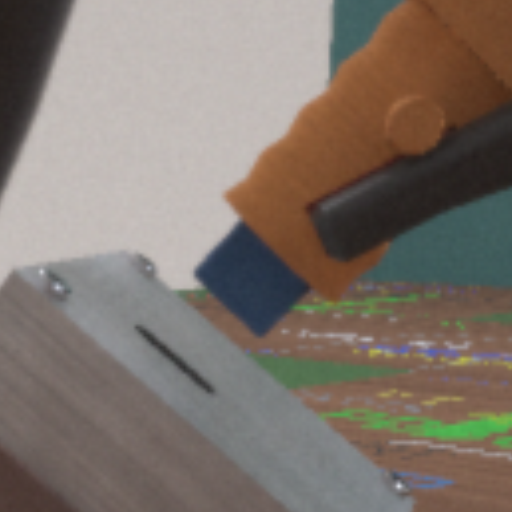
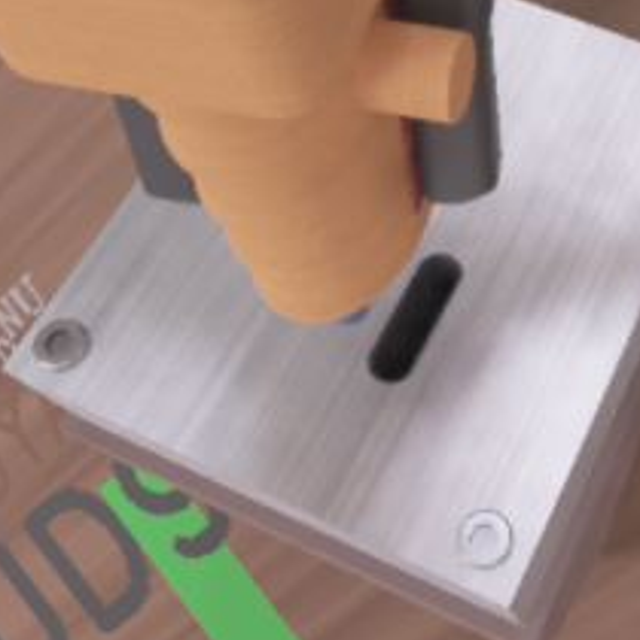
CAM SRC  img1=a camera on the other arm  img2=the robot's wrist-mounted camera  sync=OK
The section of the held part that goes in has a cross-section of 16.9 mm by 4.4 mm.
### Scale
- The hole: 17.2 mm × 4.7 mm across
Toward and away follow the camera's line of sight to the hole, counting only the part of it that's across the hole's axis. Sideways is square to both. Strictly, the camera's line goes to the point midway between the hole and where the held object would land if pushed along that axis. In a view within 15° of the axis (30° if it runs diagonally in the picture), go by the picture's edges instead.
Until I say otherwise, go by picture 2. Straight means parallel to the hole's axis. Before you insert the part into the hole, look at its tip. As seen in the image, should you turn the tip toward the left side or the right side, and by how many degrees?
The right side, 1.9 degrees
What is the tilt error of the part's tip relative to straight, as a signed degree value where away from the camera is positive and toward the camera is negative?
-4.2°
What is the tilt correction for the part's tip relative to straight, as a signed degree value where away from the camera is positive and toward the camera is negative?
+4.2°
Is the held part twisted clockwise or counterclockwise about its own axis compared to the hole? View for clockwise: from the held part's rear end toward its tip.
Counterclockwise
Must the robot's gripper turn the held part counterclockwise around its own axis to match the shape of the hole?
No
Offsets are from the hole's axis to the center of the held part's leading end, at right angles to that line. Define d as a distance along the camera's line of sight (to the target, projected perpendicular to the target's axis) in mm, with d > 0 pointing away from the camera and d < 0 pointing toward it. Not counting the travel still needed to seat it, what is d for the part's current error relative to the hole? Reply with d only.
4
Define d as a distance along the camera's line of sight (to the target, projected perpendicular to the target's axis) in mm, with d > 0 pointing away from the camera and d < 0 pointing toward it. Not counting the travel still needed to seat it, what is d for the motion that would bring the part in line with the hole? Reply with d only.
-4
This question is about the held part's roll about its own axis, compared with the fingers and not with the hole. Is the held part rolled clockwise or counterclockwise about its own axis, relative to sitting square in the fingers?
Clockwise
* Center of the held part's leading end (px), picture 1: (226, 305)
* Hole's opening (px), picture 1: (175, 359)
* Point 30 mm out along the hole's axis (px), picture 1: (290, 219)
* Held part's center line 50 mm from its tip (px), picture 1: (448, 73)
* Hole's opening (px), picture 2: (416, 316)
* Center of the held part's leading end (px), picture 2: (366, 263)
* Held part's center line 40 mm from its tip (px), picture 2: (278, 56)
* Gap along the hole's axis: 12 mm
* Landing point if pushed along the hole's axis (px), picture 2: (384, 299)
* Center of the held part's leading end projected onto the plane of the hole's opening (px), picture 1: (183, 358)
